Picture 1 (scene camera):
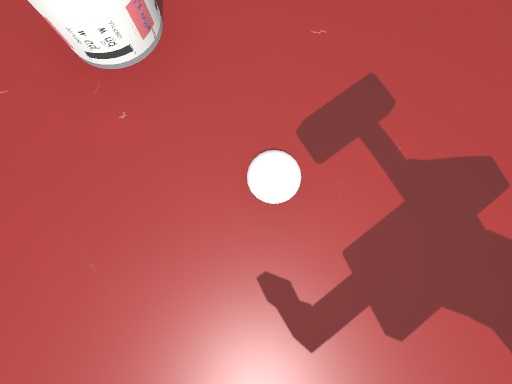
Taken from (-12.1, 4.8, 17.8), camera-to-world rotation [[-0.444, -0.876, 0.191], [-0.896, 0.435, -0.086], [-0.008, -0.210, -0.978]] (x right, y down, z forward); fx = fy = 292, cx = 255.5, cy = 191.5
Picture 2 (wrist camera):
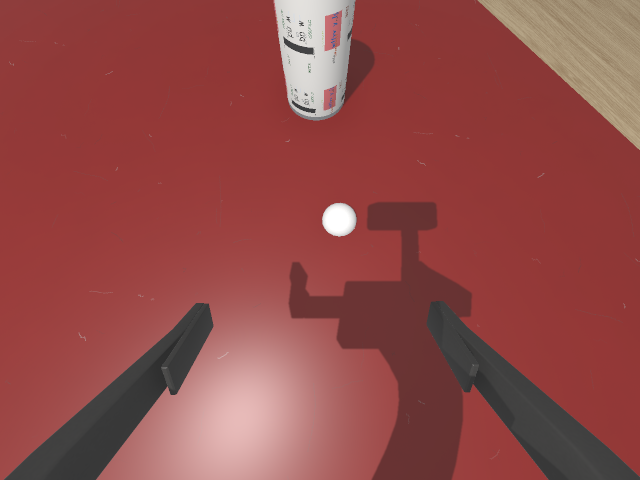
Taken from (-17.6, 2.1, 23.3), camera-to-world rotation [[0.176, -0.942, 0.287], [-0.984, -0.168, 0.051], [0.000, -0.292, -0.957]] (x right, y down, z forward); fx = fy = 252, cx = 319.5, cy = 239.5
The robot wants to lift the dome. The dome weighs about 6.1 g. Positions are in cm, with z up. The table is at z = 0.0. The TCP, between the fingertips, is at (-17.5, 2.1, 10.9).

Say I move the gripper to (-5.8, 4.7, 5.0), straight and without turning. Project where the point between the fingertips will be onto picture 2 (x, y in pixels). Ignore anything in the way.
(314, 165)

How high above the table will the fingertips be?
5.0 cm

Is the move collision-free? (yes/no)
yes
